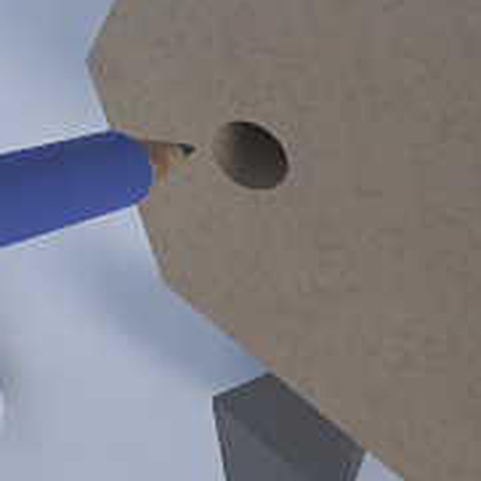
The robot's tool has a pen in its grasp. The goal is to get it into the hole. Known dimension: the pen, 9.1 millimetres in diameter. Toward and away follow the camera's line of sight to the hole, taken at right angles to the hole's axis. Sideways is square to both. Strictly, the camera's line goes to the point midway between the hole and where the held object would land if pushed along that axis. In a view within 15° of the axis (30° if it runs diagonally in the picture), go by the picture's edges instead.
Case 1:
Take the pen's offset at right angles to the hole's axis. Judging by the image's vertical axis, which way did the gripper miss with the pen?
Up
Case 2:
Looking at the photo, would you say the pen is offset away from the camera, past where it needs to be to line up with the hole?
Yes
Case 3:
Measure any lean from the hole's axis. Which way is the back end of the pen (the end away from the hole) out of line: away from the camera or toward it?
Toward it
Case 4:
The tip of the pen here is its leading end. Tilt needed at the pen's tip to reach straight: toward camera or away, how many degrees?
Toward, 12°
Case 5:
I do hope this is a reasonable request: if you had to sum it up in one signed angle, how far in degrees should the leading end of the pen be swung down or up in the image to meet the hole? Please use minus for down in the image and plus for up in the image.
+8°
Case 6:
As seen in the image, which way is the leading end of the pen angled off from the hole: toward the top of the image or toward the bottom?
bottom
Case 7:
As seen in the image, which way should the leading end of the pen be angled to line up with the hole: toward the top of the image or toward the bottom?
top
